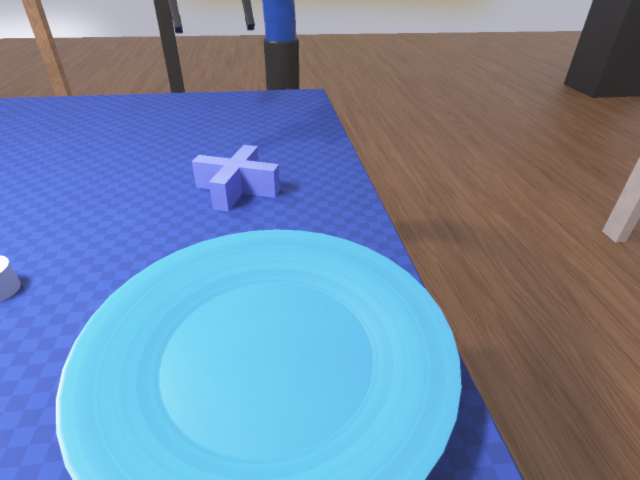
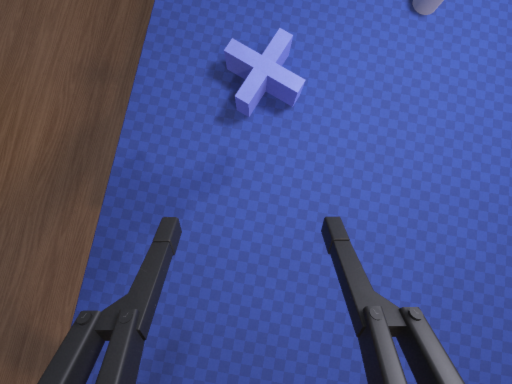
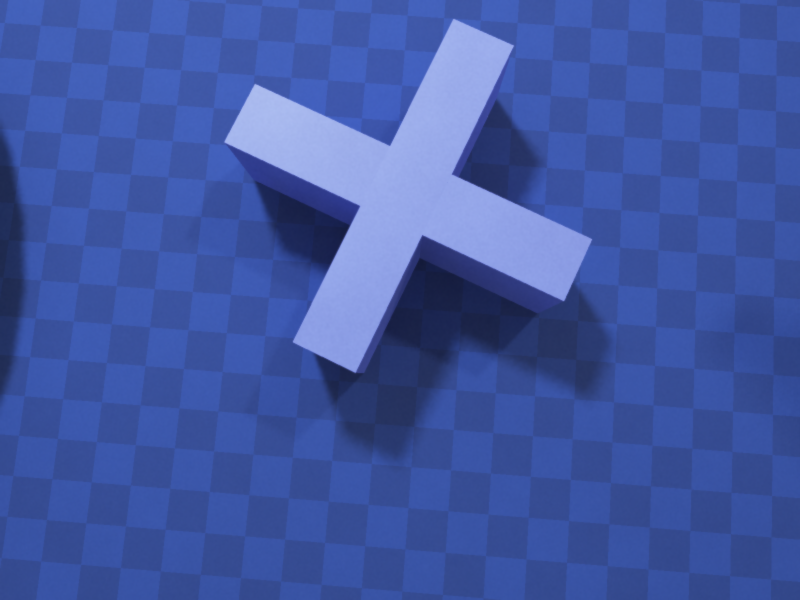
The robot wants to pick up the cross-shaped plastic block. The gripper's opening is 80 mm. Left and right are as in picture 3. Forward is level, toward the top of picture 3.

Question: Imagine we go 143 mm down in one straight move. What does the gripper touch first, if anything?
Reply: The table
